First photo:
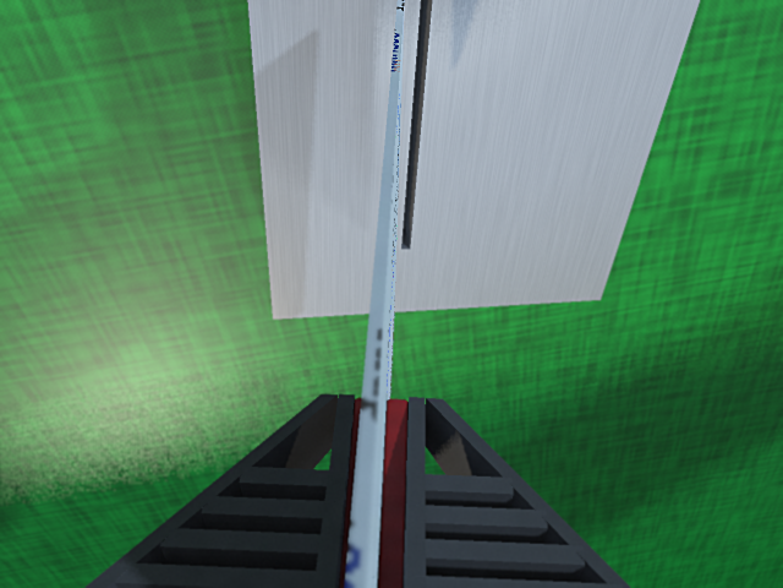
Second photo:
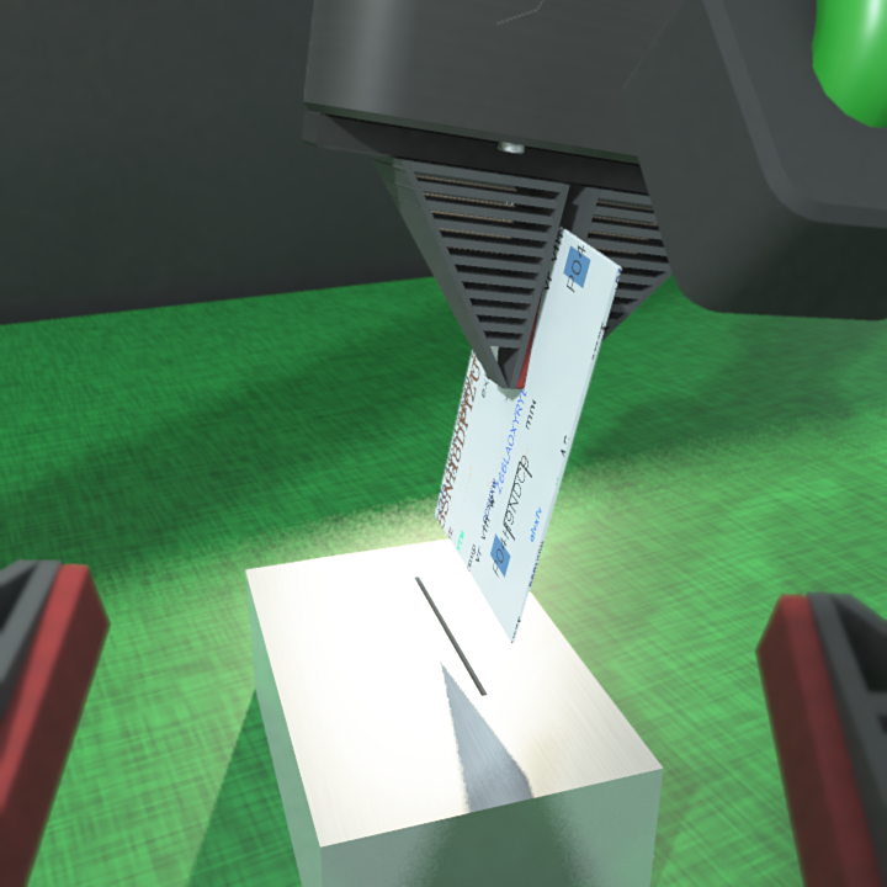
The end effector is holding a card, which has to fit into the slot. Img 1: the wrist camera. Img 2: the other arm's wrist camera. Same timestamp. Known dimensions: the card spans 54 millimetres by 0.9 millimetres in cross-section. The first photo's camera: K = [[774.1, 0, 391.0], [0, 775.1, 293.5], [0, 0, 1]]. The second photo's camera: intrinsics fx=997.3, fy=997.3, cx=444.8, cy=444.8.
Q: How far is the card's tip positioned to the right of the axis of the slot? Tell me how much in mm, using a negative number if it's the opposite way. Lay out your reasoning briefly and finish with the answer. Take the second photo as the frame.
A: Tip at [471, 574], slot at [447, 630]
Gap along the axis ≈ 15.4 mm
Pushed straight in, it lands at [470, 628]
Its miss has a component of 22.8 px right
Scale that way ≈ 4.05 px/mm
Offset = 22.8 / 4.05 = 5.6 mm
Final answer: 5.6

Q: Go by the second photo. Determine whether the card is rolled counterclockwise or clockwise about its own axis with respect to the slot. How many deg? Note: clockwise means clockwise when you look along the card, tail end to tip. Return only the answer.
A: 1 degree counterclockwise

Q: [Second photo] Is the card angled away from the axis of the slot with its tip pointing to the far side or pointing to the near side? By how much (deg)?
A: 2 degrees to the far side

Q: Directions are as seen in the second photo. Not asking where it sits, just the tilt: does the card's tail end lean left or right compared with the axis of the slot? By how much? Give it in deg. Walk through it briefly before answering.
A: Tip at [471, 574]
50 mm back along its center line: [518, 385]
If it were straight, that would be at [474, 377]
The difference has a component of 44.0 px right
At about 4.53 px/mm, that's 44.0 / 4.53 = 9.7 mm
Its tail end leans asin(9.7 / 50) = 11° that way, so its tip points left
Final answer: 11 degrees right

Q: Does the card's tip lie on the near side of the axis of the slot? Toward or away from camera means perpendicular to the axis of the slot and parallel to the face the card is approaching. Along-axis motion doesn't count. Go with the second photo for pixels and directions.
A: No
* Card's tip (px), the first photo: [396, 174]
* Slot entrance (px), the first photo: [416, 124]
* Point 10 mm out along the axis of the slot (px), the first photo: [425, 158]
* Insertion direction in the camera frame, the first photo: [-0.13, -0.69, 0.71]
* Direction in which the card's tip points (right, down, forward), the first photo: [0.03, -0.61, 0.79]
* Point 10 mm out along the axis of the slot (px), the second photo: [447, 595]
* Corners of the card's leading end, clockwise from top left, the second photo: [436, 518], [439, 518], [512, 640], [508, 640]
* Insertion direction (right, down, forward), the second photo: [-0.01, 0.92, 0.39]
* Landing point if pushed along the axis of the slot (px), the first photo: [383, 120]
